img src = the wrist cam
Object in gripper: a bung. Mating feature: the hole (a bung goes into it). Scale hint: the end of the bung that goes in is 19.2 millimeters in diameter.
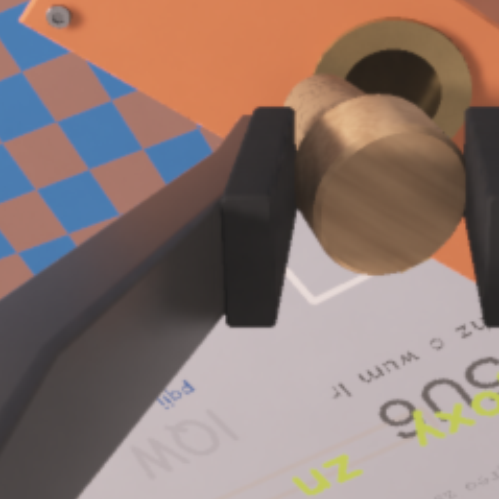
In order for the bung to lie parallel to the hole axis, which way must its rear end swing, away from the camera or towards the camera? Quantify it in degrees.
1° away
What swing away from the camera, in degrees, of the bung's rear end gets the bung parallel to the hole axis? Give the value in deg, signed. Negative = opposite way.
1
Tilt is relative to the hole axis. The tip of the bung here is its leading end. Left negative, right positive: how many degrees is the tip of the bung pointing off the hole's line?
-17°
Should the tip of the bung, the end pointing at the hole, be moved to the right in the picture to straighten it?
Yes
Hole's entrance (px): (391, 95)
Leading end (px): (320, 109)
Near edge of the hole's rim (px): (387, 49)
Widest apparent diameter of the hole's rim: 101 px
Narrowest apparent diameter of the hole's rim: 90 px
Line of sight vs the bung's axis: 30°
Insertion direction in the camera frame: [-0.07, -0.43, 0.90]
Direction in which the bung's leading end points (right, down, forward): [-0.36, -0.36, 0.86]
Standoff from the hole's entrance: 0.005 m
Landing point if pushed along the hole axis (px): (319, 97)
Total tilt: 17°
